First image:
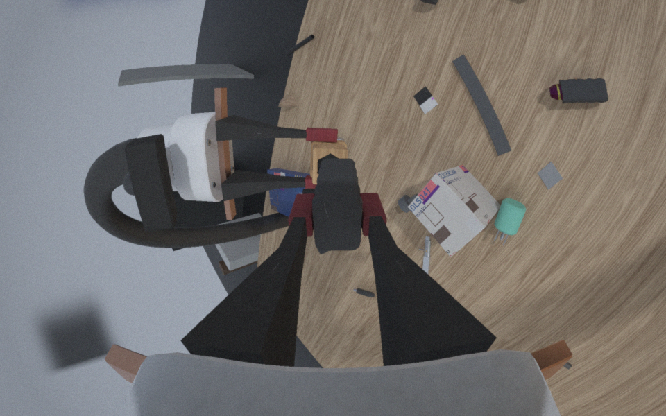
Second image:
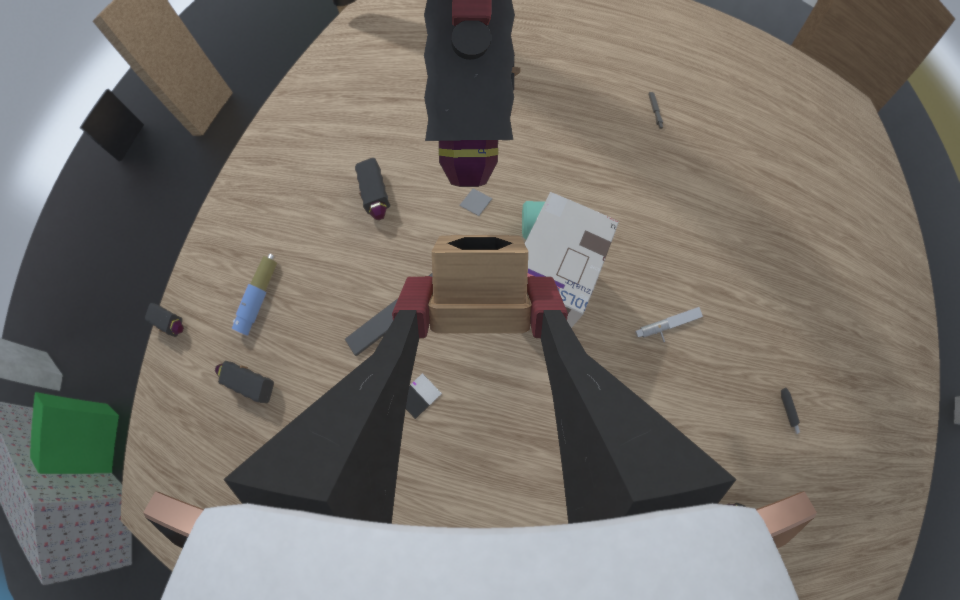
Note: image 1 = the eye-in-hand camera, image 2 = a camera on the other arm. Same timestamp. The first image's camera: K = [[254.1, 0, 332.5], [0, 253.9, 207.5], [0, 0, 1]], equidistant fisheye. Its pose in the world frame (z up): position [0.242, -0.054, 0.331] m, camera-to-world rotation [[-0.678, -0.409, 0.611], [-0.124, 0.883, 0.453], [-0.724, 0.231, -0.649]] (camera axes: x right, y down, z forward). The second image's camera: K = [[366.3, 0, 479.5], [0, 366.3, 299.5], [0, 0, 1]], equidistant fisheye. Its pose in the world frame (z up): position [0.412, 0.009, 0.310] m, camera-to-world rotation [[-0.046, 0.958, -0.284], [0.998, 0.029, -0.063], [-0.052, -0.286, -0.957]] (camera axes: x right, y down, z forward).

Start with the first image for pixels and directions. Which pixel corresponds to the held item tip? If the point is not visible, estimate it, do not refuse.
(337, 170)

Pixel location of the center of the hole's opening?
(329, 167)

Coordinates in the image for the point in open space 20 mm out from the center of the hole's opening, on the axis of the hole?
(332, 176)

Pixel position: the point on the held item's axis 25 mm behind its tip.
(337, 185)

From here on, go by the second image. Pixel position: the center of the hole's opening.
(480, 242)

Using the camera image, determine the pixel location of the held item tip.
(468, 184)

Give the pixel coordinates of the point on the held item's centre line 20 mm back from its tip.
(468, 118)

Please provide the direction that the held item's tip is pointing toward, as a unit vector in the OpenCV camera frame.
[0.00, 0.89, 0.46]

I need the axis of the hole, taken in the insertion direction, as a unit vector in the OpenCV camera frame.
[0.00, 0.93, 0.37]

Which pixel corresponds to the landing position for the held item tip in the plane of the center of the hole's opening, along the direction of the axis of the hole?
(469, 240)

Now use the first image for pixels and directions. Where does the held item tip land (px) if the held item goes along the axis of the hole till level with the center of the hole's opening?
(335, 162)

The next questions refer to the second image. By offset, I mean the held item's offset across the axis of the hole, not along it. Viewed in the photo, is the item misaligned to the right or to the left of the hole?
Left

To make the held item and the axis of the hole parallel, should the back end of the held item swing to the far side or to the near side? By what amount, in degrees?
6° to the far side

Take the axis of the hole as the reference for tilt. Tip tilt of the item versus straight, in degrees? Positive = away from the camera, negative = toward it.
+6°

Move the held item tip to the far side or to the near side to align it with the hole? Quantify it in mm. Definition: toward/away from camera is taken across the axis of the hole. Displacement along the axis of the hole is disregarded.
3.8 mm to the near side

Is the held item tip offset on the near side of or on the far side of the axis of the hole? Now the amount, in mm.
3.8 mm to the far side

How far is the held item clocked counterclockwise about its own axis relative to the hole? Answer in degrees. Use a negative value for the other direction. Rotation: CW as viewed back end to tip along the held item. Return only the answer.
4

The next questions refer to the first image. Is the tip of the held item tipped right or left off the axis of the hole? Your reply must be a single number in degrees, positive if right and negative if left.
6
